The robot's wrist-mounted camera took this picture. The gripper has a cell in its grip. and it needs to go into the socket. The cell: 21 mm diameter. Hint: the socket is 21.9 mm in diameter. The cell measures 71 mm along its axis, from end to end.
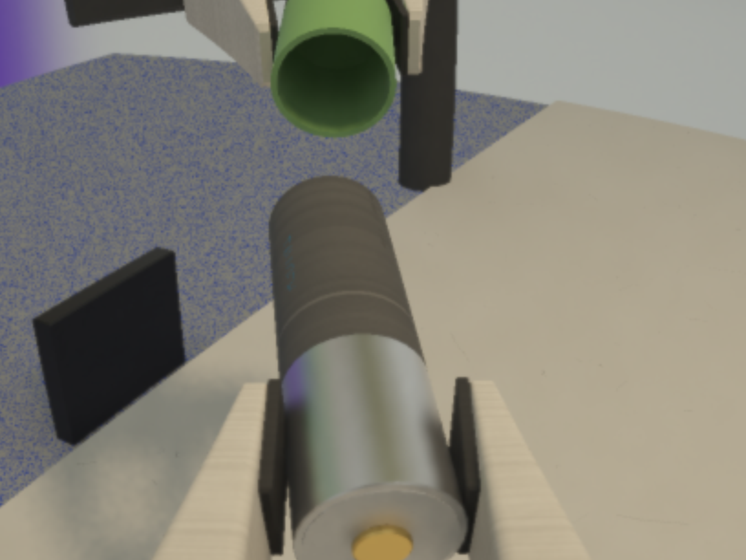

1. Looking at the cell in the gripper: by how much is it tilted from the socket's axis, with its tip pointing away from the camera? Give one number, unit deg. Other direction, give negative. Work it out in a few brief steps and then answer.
Tip at (326, 225)
50 mm back along its center line: (360, 422)
If it were straight, that would be at (317, 446)
The difference has a component of 21.8 px nearer to the camera
At about 4.59 px/mm, that's 21.8 / 4.59 = 4.7 mm
Its tail end leans asin(4.7 / 50) = 5° that way, so its tip points further from the camera
Answer: 5
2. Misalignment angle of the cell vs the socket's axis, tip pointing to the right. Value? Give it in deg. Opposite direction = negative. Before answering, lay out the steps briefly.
Tip at (326, 225)
50 mm back along its center line: (360, 422)
If it were straight, that would be at (317, 446)
The difference has a component of 42.1 px to the right
At about 7.34 px/mm, that's 42.1 / 7.34 = 5.7 mm
Its tail end leans asin(5.7 / 50) = 7° that way, so its tip points to the left
Answer: -7
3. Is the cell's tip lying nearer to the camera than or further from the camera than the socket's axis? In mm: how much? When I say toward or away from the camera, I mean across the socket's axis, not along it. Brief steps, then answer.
Tip at (326, 225), socket at (333, 84)
Gap along the axis ≈ 24.7 mm
Pushed straight in, it lands at (330, 153)
Its miss has a component of 68.5 px further from the camera
Scale that way ≈ 4.33 px/mm
Offset = 68.5 / 4.33 = 15.8 mm
Answer: 15.8 mm further
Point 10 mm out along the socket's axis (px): (332, 109)
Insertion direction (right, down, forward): [0.00, -0.74, 0.68]
